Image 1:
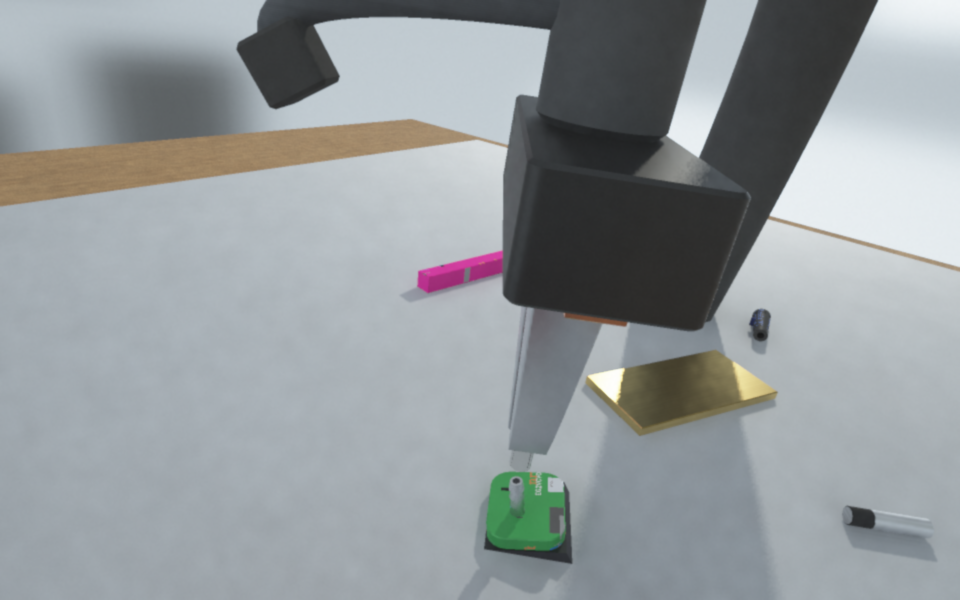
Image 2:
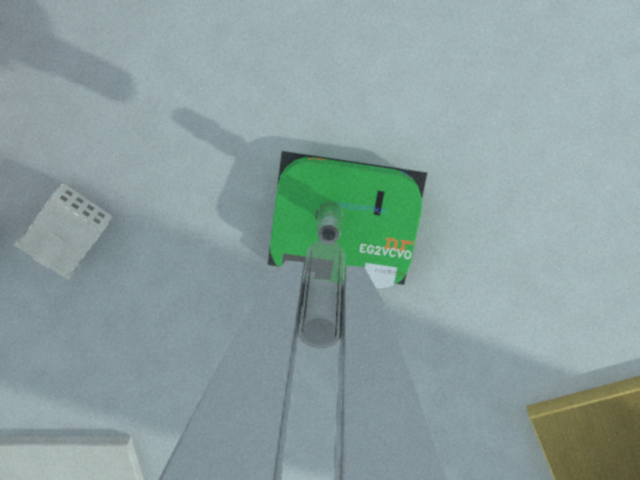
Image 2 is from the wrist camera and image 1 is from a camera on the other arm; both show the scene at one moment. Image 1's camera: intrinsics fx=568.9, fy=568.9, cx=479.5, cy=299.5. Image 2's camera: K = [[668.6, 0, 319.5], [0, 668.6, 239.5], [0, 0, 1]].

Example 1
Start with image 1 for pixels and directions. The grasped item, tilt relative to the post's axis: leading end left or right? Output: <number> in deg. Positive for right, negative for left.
-12

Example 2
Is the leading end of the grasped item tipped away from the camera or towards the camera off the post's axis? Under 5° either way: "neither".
neither
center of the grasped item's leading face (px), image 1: x=519, y=464
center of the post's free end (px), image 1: x=516, y=480
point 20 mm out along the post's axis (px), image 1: x=515, y=449
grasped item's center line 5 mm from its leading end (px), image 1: x=521, y=456
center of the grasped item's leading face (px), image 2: x=325, y=254
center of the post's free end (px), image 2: x=328, y=234
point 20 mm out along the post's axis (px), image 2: x=326, y=261
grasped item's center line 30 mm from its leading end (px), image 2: x=320, y=324
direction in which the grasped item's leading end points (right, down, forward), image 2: [0.05, -0.54, 0.84]
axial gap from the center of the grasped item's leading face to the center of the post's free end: 10.8 mm
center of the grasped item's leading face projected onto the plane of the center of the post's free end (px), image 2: x=326, y=241
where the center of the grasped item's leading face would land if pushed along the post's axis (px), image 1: x=520, y=481
